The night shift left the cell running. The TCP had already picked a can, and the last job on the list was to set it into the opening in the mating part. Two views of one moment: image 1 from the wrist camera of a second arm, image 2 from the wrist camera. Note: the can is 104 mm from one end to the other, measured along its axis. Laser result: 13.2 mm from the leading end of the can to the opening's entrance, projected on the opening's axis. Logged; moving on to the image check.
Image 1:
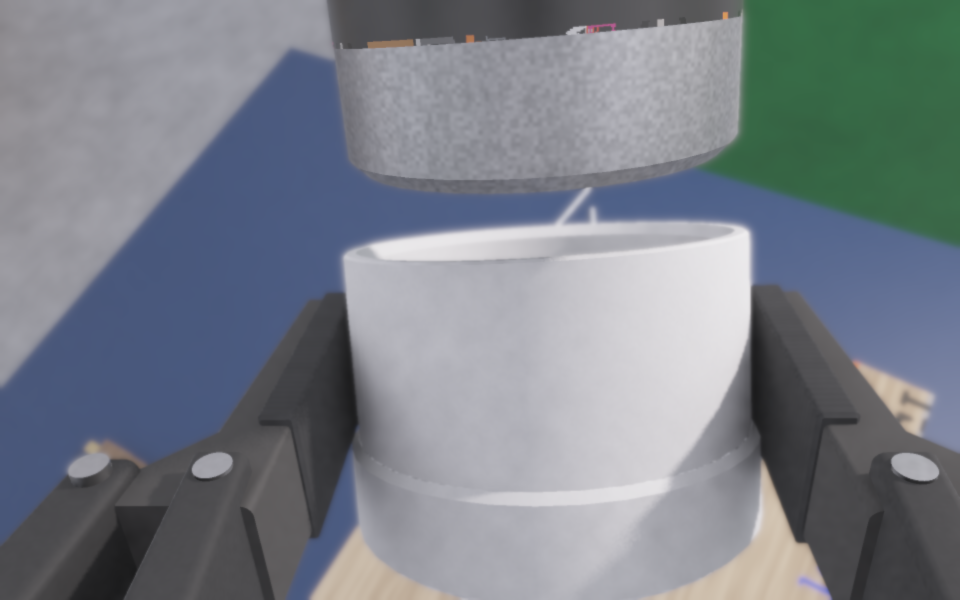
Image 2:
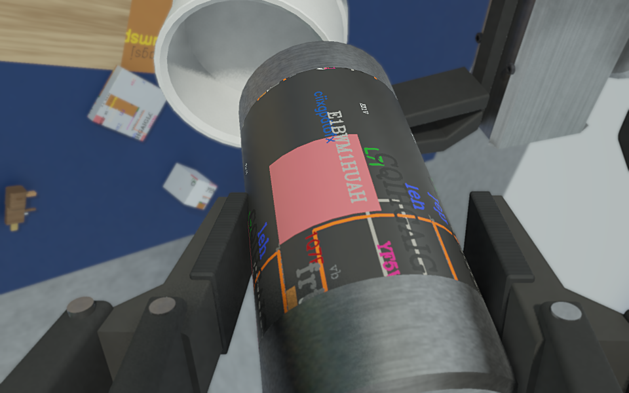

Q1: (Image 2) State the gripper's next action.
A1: Swing the can's rear end 11.6° to the left and 2.3° away from the viewer, pivoting on its leading end. Move the can 23.6 mm to the left and 4.7 mm away from the viewer. Then guide it straight in.
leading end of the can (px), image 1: [539, 153]
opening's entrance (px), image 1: [541, 238]
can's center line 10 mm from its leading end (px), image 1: [535, 76]
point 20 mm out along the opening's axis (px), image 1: [534, 116]
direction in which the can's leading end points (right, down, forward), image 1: [0.08, 0.93, 0.35]
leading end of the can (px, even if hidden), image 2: [315, 106]
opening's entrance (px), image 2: [248, 81]
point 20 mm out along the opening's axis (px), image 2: [240, 118]
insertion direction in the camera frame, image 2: [0.05, -0.75, 0.66]
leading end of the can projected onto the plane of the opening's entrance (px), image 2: [317, 82]
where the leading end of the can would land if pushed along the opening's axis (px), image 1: [544, 251]
